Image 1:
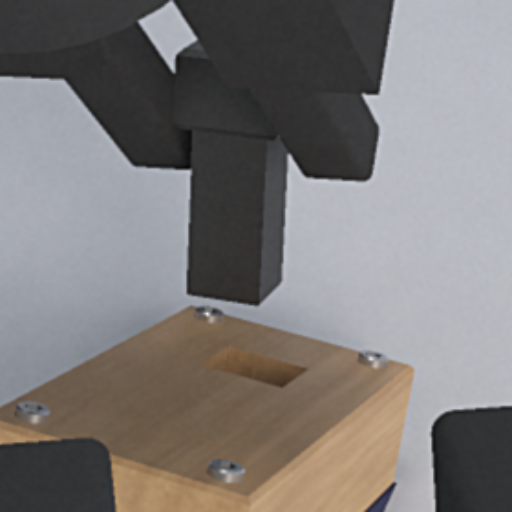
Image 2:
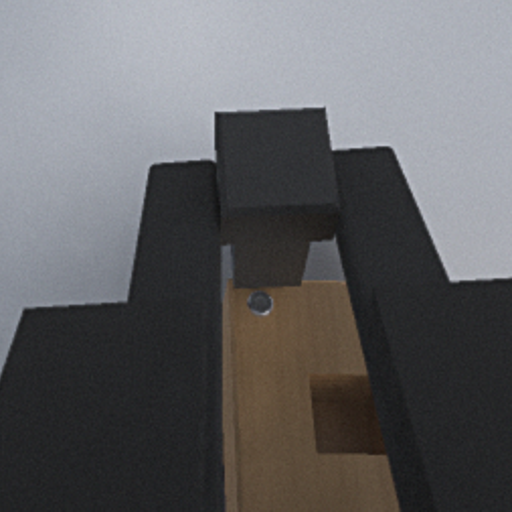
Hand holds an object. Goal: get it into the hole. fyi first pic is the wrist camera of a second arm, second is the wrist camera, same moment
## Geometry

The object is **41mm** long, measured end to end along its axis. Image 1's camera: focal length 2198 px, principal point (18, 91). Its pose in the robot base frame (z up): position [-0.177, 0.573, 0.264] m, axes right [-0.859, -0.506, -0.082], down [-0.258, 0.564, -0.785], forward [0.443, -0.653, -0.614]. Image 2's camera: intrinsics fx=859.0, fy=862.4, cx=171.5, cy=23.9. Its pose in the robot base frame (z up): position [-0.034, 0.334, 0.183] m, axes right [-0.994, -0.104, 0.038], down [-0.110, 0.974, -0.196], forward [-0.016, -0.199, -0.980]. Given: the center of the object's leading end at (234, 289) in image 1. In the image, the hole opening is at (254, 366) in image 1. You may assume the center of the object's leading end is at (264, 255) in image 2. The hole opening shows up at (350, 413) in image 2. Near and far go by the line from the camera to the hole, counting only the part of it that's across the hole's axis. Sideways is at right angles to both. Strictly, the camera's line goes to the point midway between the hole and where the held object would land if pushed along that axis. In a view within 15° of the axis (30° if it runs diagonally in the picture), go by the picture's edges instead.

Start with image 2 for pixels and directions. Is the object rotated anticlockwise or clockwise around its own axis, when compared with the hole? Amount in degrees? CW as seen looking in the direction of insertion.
Anticlockwise, 2°
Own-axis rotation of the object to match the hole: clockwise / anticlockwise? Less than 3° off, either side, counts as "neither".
neither
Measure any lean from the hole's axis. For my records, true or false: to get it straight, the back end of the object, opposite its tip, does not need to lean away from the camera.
False
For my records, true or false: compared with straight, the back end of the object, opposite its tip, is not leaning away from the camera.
True
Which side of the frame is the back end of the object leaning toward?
Left
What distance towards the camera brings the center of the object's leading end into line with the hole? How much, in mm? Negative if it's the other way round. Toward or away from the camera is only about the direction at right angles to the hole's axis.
18.0
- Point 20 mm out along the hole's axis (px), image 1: (278, 236)
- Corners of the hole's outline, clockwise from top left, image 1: (199, 364), (228, 346), (309, 368), (282, 387)
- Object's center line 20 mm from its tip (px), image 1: (239, 170)
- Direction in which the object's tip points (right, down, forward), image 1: [-0.02, 0.97, 0.25]
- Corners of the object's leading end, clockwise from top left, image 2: (229, 225), (293, 222), (300, 286), (233, 289)
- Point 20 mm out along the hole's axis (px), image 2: (377, 368)
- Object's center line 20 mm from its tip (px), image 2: (268, 212)
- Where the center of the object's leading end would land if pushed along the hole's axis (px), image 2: (261, 264)
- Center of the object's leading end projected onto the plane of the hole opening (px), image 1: (230, 310)
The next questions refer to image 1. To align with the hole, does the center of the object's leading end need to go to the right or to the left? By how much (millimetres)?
Right, 5.2 mm
